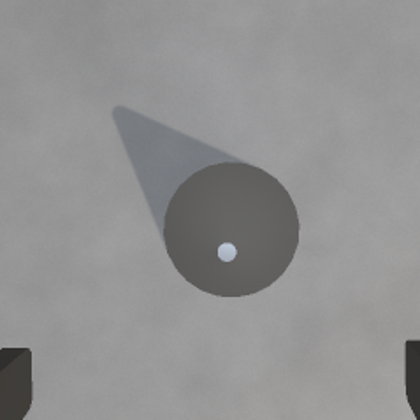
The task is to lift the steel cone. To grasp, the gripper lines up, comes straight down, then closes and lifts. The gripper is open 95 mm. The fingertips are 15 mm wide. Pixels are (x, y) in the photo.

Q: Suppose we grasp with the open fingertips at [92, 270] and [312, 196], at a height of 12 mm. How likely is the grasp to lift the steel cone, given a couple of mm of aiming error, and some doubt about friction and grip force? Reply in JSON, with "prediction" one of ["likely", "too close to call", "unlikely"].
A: {"prediction": "too close to call"}
